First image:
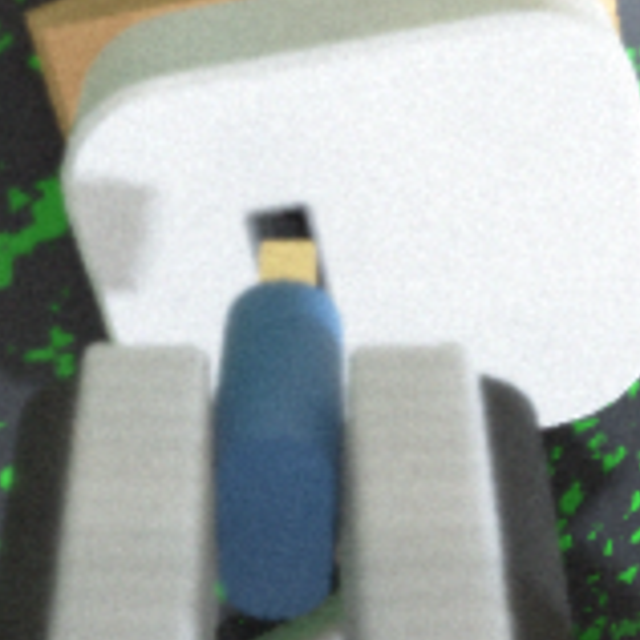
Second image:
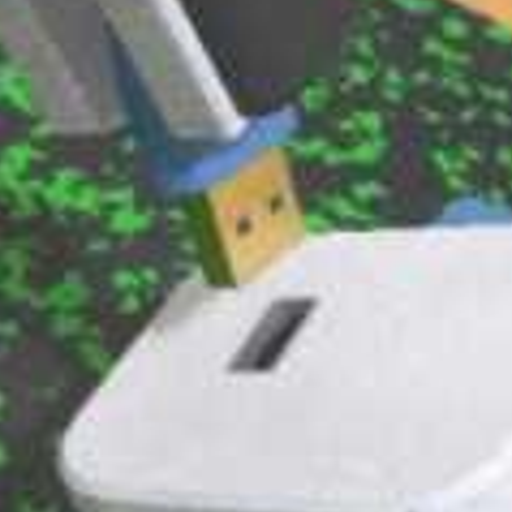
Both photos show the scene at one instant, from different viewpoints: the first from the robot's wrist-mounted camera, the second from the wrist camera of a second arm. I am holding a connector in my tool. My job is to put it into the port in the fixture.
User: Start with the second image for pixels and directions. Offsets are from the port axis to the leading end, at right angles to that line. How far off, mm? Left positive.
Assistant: -1.2 mm
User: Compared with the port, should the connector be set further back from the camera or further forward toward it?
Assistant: Further forward
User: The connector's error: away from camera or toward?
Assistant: Away from the camera.
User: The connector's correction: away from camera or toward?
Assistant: Toward the camera.
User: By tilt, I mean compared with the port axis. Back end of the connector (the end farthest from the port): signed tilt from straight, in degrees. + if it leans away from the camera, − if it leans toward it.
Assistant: 6°
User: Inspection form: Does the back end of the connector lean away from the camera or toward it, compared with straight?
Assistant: The back end leans 6° away from the camera.
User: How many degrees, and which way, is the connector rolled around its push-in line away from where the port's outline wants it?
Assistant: 12° clockwise.
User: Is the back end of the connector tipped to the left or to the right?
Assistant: right
